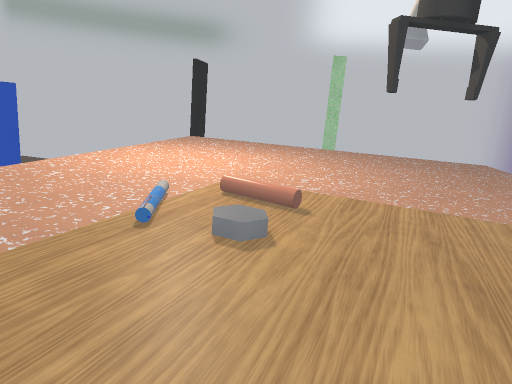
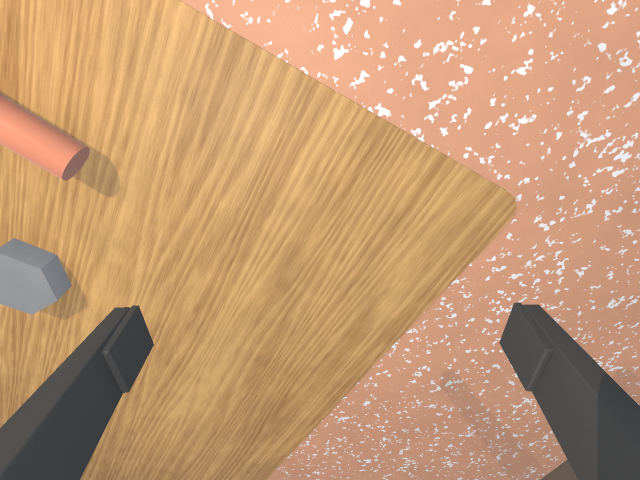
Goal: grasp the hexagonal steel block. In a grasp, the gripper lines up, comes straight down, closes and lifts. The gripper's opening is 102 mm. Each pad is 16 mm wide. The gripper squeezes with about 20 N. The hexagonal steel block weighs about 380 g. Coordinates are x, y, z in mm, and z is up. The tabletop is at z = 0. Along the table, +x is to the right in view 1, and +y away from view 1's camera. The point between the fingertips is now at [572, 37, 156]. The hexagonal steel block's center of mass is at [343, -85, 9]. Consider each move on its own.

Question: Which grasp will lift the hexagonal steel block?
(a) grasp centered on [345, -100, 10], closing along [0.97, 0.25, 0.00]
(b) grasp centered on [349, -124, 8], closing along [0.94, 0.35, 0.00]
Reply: (a)

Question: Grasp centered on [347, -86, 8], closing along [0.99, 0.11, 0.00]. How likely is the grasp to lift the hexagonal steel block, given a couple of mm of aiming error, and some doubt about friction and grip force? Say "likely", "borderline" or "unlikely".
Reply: likely

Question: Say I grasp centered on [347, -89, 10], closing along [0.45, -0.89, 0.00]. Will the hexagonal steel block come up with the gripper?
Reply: Yes.

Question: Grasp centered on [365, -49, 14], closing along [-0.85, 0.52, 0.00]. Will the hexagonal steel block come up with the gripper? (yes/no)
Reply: no

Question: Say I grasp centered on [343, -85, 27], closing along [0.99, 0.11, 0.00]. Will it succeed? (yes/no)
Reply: no

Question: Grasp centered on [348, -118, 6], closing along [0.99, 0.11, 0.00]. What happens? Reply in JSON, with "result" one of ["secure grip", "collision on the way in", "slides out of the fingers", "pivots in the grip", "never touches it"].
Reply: {"result": "slides out of the fingers"}

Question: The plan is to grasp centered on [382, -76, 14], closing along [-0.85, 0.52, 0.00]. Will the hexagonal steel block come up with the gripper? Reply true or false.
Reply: false

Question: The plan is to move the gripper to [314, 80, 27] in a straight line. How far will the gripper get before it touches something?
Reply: All the way

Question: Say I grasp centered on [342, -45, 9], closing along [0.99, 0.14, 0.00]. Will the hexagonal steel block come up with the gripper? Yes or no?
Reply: No
